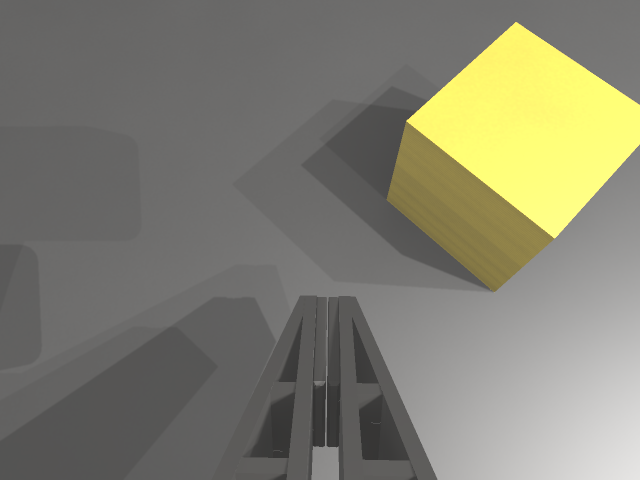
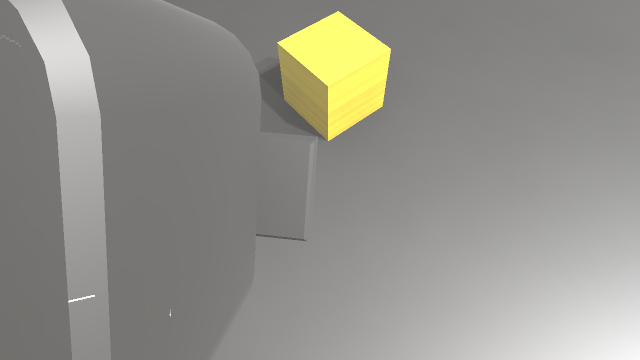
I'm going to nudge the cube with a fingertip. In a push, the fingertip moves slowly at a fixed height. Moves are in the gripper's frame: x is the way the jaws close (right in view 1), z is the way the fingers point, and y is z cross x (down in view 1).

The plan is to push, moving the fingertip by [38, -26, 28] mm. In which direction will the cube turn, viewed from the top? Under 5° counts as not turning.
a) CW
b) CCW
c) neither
c
